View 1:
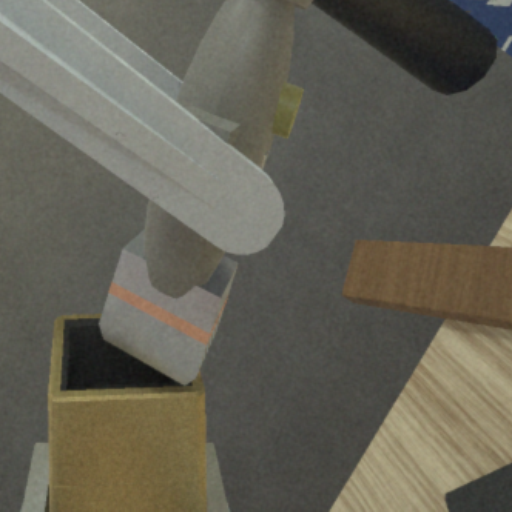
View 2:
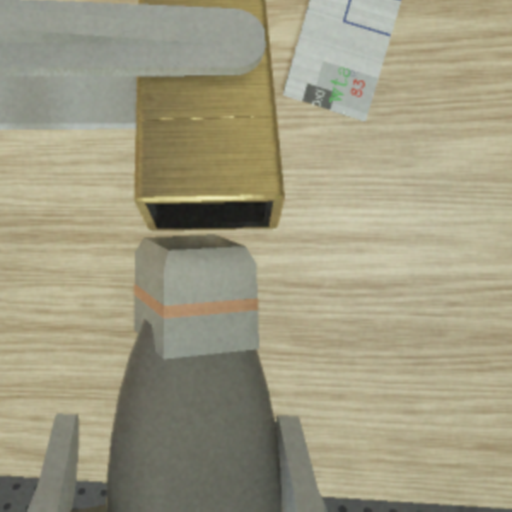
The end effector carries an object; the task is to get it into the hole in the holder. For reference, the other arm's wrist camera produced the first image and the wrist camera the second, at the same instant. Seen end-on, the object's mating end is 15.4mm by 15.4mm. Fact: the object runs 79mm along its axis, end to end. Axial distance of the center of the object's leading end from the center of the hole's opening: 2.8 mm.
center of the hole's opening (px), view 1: [122, 349]
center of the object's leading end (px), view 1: [155, 342]
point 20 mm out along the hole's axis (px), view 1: [120, 223]
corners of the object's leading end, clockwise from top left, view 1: [131, 305], [204, 344], [184, 385], [103, 339]
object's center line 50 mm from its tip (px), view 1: [252, 37]
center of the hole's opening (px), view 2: [210, 216]
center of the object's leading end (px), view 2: [193, 241]
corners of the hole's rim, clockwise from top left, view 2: [151, 204], [267, 202], [264, 226], [161, 228]
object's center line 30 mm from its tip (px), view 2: [195, 458]
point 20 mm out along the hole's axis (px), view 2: [216, 365]
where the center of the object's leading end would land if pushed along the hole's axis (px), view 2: [192, 223]
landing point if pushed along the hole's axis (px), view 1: [156, 360]

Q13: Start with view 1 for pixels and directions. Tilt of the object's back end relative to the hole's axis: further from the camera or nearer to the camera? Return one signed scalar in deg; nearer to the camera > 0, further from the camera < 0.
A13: 0

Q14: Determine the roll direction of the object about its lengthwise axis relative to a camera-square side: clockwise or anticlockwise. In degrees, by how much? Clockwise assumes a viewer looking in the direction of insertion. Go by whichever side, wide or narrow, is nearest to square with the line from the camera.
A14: clockwise, 7°

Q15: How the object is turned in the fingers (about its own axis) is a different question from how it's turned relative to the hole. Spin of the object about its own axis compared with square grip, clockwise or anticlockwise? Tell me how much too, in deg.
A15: clockwise, 20°

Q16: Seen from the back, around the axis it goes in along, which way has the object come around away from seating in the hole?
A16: Clockwise

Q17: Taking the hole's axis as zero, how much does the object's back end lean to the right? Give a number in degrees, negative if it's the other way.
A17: 19

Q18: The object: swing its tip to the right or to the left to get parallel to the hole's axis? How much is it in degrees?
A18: right, 19°

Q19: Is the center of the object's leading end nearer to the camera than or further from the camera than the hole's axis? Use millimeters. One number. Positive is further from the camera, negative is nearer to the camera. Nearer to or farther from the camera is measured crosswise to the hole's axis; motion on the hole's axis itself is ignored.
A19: -3

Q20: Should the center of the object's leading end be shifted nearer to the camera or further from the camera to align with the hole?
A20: further

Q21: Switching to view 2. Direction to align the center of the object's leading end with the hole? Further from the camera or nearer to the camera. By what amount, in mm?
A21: nearer, 5 mm
